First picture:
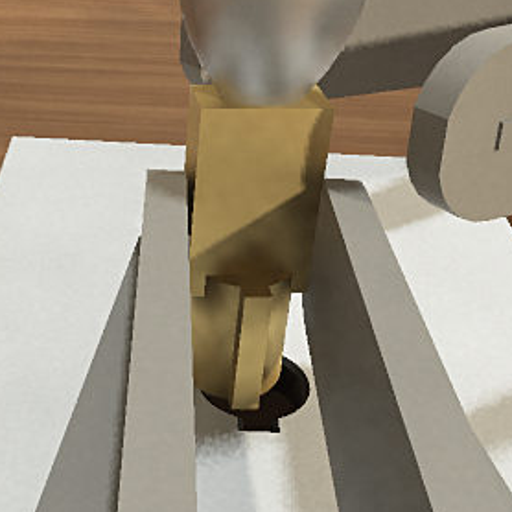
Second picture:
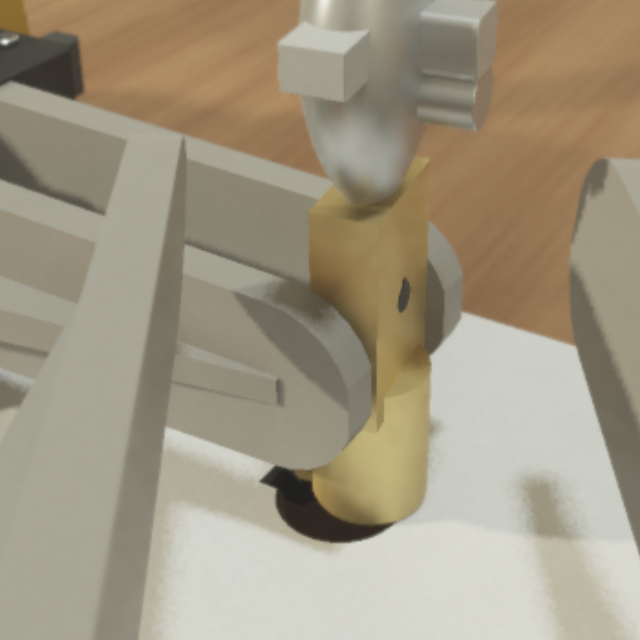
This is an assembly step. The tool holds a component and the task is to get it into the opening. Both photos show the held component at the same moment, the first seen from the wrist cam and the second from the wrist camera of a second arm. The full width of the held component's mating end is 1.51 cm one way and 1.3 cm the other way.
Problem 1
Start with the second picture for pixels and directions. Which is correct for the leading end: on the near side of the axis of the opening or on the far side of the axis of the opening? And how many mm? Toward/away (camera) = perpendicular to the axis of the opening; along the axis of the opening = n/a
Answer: Far side, 1.4 mm
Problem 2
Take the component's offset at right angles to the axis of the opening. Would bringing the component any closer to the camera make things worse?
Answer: No
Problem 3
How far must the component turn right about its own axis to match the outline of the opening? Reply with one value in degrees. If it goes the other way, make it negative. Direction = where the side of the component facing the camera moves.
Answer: -8.6
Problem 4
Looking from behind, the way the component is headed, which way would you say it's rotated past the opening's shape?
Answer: Counterclockwise.
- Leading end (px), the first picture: (230, 369)
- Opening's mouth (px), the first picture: (253, 382)
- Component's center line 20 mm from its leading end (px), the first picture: (245, 239)
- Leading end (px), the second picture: (369, 487)
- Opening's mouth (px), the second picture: (340, 497)
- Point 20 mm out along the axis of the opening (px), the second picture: (338, 349)
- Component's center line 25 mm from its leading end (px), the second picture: (371, 301)
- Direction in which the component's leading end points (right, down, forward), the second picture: [0.01, 0.89, 0.46]
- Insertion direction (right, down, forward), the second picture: [0.02, 0.89, 0.46]
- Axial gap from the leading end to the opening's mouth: 0.2 mm
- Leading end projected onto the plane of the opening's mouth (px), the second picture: (369, 488)
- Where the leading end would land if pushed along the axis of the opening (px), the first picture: (230, 370)
